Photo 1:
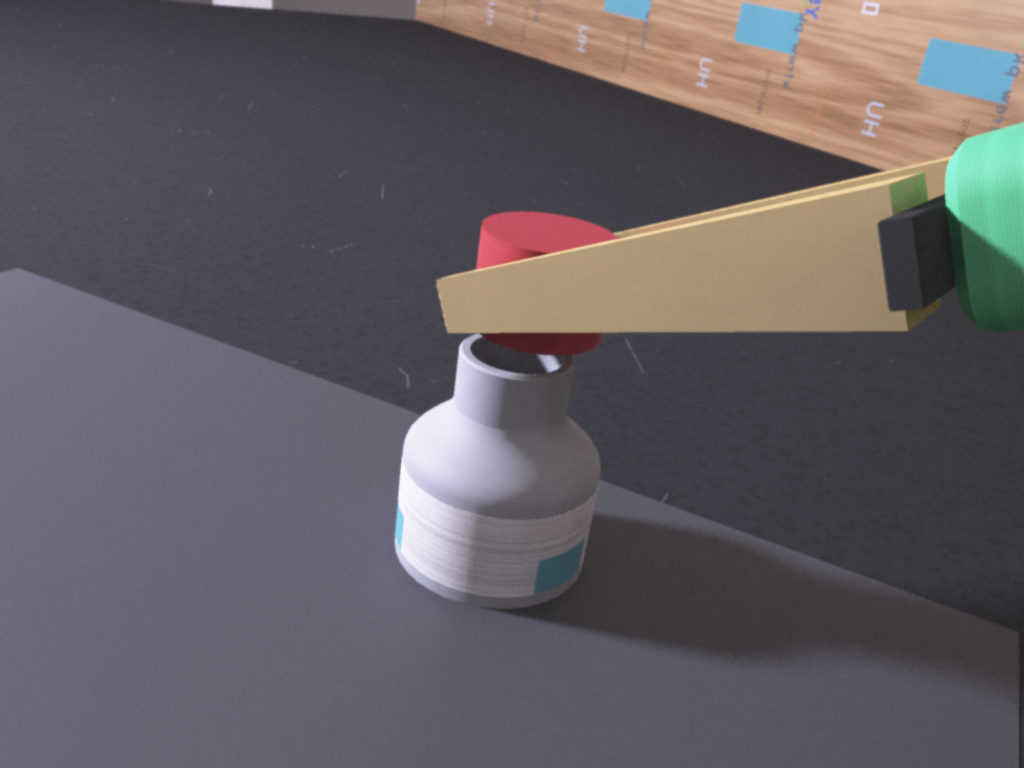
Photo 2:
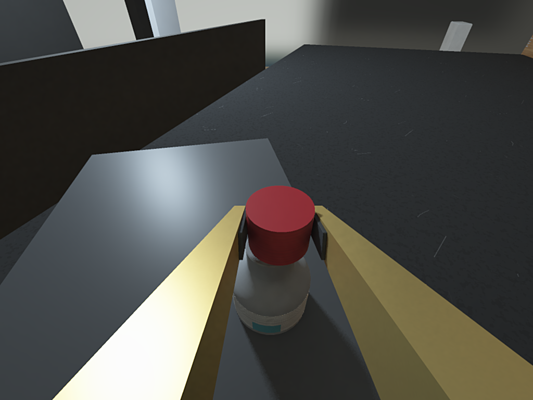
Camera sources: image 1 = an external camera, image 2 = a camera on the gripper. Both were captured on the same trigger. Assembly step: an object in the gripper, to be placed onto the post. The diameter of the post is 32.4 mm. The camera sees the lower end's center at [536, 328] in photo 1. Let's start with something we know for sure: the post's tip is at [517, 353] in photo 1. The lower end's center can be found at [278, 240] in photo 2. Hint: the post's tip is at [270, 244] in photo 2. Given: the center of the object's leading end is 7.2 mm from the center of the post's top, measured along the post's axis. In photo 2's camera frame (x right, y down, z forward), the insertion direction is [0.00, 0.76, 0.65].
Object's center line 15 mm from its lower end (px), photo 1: [543, 277]
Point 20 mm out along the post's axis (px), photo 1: [527, 285]
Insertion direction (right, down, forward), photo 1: [-0.13, 0.89, 0.43]
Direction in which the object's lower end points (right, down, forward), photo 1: [-0.13, 0.89, 0.43]
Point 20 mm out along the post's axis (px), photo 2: [271, 222]
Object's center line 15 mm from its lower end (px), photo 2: [279, 222]
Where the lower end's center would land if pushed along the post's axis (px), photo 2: [278, 247]
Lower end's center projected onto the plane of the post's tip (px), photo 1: [532, 351]
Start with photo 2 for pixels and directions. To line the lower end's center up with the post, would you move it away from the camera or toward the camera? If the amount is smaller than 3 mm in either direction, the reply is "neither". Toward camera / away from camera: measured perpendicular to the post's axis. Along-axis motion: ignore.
neither
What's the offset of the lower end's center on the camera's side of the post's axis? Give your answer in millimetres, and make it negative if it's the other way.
2
